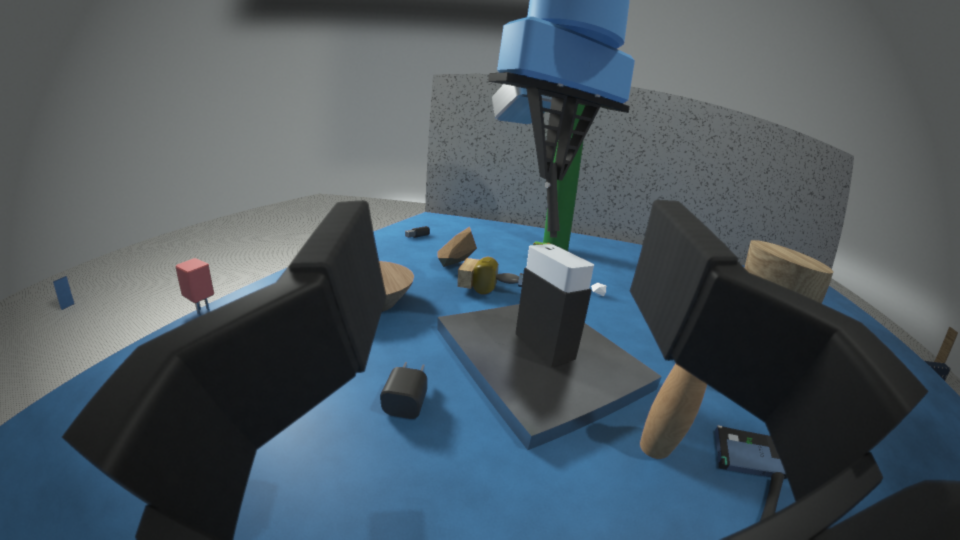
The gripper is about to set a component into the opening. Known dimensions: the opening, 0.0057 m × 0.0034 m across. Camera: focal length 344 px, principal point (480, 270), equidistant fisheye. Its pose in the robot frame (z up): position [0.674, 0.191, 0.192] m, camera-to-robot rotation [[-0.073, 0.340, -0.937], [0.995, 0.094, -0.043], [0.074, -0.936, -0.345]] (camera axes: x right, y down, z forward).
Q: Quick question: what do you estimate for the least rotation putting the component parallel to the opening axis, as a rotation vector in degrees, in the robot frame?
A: [-8, 12, 0]
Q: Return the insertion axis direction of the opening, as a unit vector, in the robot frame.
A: [0.00, 0.00, -1.00]
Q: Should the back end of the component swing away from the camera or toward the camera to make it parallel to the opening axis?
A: Toward
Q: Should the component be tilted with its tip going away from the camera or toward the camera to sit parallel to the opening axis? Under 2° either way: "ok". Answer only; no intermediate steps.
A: Away
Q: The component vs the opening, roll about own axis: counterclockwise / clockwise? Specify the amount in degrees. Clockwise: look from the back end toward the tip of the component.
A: Hard to tell from this view: somewhere between 50° clockwise and 20° counterclockwise. I'd look again from closer, or from another side.
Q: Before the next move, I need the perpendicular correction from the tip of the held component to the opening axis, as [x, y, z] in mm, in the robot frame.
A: [-0.2, -2.7, 0.0]
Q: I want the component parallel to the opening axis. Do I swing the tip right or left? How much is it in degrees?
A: 9° left
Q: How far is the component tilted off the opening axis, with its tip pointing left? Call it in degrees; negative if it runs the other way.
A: -9
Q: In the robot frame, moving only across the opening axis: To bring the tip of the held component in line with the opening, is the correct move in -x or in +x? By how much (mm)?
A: Unclear from this view: probably between 8.0 mm -x and 2.0 mm +x. A closer look or another angle would help.
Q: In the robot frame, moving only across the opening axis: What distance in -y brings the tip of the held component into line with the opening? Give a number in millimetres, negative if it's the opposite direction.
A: 2.7
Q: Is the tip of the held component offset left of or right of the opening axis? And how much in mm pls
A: 2.7 mm right
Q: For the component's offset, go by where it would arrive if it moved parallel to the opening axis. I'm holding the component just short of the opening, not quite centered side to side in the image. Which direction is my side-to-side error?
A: Rightward.
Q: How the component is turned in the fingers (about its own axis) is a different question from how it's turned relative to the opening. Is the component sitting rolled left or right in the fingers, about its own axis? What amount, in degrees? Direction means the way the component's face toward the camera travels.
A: Hard to tell from this view: somewhere between 52° left and 17° right. I'd look again from closer, or from another side.
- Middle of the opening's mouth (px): (548, 248)
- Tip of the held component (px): (553, 237)
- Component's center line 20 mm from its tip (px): (552, 210)
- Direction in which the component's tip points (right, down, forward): [0.04, 0.99, 0.13]
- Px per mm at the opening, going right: 1.3
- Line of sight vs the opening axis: 75°
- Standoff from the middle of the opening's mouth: 9.0 mm
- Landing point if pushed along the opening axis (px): (552, 249)
